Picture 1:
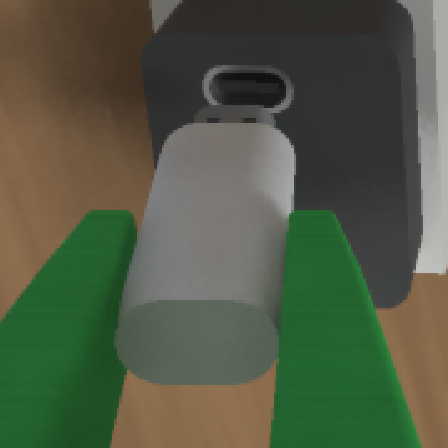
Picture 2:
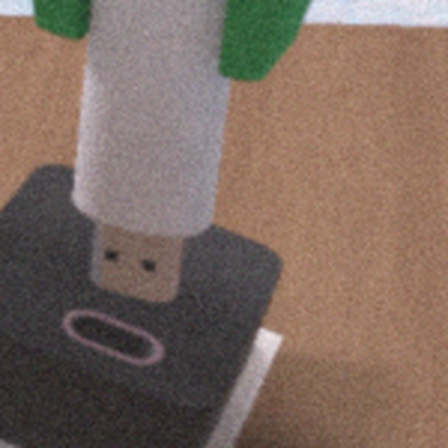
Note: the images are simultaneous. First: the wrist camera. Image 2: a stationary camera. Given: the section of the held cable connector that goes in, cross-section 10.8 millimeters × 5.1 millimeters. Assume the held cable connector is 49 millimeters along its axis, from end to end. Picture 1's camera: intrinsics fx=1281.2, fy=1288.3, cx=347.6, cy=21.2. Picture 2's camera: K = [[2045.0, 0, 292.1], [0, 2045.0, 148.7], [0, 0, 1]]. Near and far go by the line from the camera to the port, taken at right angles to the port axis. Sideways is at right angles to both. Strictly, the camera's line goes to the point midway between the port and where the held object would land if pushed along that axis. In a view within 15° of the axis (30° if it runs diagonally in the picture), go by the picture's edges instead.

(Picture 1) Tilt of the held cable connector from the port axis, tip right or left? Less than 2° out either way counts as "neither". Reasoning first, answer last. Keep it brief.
Tip at (234, 121)
30 mm back along its center line: (214, 239)
If it were straight, that would be at (167, 241)
The difference has a component of 40.1 px right
At about 8.86 px/mm, that's 40.1 / 8.86 = 4.5 mm
Its rear end leans asin(4.5 / 30) = 9° that way, so its tip points left
So: left
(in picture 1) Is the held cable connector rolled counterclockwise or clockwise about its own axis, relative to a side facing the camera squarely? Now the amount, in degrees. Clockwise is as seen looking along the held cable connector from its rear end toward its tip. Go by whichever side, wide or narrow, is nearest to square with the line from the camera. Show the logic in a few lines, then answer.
Across its tip, its midline runs from (194, 121) to (274, 121)
Square to the camera, that would run from (195, 115) to (273, 128)
So it's rolled about 10° counterclockwise
So: counterclockwise, 10°
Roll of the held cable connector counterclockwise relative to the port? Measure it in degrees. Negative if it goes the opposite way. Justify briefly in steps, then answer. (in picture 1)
Across its tip, its midline runs from (194, 121) to (274, 121)
Matched to the port, that would run from (194, 124) to (274, 119)
So it's rolled about 4° clockwise
So: -4
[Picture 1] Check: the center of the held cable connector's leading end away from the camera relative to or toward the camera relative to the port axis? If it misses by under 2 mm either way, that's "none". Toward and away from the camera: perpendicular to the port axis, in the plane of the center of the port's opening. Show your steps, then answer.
Picture 1: tip at (234, 121), port at (247, 89)
Picture 2: tip at (133, 286), port at (113, 337)
Let g be the gap along the axis, d the offset away from picture 1's camera, and s the offset to the right in picture 1
s ≈ 0.6 mm
In picture 1 it looks 4.6 mm out along the axis: 0.49 g + 0.87 d = 4.6
In picture 2 it looks 6.6 mm out along the axis: 0.83 g + 0.43 d + 0.35 s = 6.6
Solving: g = 7.0 mm, d = 1.3 mm
So: none
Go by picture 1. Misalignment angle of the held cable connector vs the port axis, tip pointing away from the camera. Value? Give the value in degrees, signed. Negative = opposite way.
6
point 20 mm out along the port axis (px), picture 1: (208, 158)
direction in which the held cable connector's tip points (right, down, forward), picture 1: [-0.01, -0.37, 0.93]
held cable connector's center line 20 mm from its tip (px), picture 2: (150, 139)
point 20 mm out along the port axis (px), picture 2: (158, 202)
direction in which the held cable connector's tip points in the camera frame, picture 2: [-0.13, 0.89, 0.44]
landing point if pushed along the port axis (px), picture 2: (118, 331)
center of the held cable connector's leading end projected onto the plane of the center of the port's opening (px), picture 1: (247, 99)
